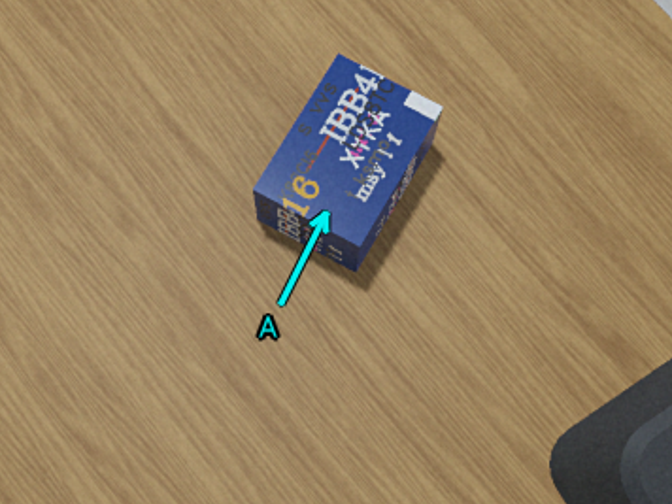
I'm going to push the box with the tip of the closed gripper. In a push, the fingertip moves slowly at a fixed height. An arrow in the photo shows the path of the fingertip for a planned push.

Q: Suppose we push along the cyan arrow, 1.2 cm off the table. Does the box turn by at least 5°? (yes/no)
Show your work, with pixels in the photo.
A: The push goes from (281, 303) to (325, 213).
In the photo, it goes mostly up.
The center of mass is at (347, 165). Projected to the push's height, it's at (346, 170).
The push's line passes through the center of mass.
Pushing up, through the center of mass, slides it with almost no turn.
Answer: no
